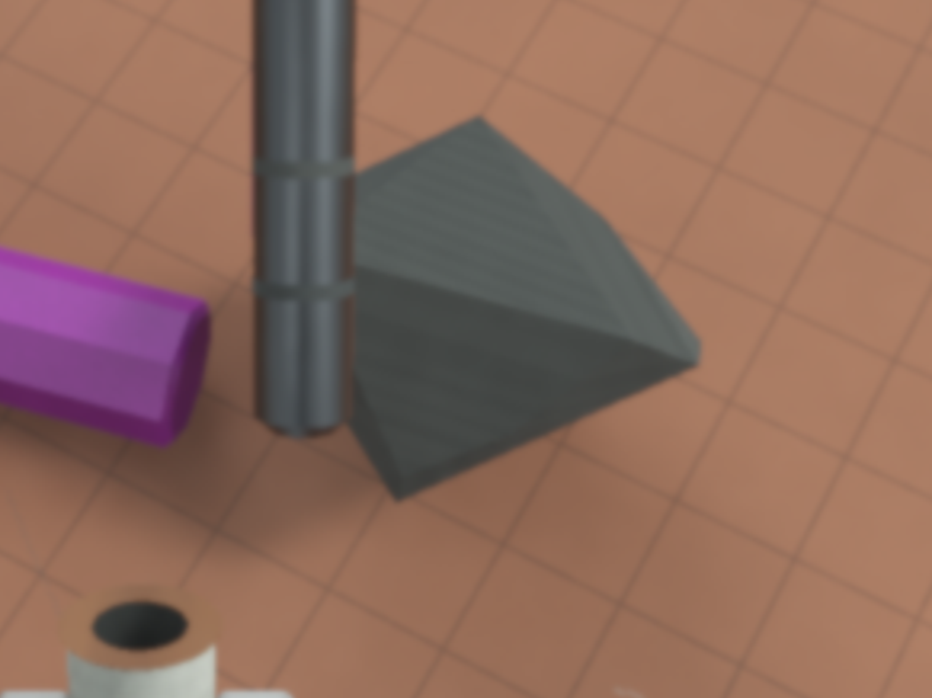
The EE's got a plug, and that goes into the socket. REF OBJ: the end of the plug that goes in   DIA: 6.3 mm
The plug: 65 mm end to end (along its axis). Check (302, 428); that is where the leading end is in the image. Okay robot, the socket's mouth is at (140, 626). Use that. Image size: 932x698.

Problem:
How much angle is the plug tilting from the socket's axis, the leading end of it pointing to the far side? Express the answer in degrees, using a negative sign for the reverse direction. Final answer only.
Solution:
-9.7
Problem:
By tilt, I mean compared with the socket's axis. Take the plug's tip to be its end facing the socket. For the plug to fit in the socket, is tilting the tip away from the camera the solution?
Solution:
Yes
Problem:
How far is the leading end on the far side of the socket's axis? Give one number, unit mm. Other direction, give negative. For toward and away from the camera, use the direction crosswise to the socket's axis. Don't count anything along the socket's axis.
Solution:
0
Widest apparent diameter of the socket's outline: 97 px
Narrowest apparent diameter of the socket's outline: 50 px
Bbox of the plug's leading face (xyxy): [268, 419, 337, 438]
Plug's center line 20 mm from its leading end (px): (303, 113)
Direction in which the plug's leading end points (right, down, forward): [0.01, 0.96, 0.29]
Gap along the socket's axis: 15 mm
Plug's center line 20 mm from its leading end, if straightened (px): (308, 125)
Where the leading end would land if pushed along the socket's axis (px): (298, 628)
